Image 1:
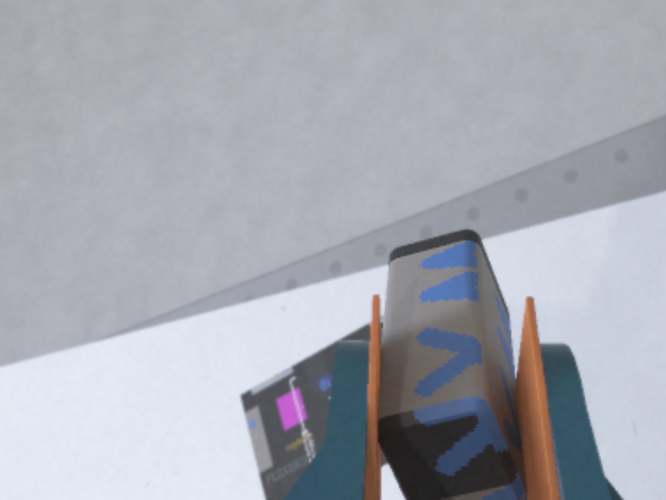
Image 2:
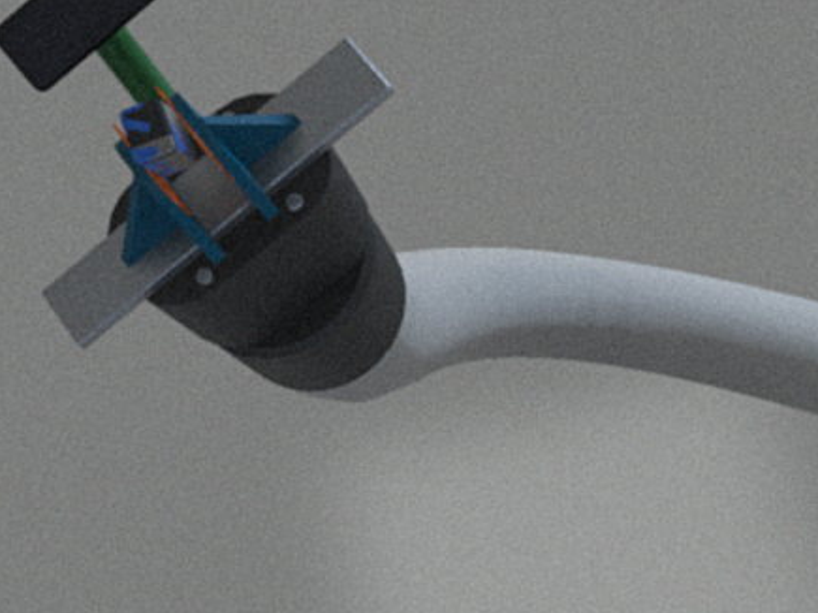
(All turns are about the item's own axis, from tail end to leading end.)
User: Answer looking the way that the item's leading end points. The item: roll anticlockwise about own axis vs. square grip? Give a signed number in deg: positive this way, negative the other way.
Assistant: 20
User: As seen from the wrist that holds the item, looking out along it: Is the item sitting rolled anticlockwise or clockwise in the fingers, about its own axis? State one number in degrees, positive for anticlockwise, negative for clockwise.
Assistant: 20
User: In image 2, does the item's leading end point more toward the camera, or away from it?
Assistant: toward
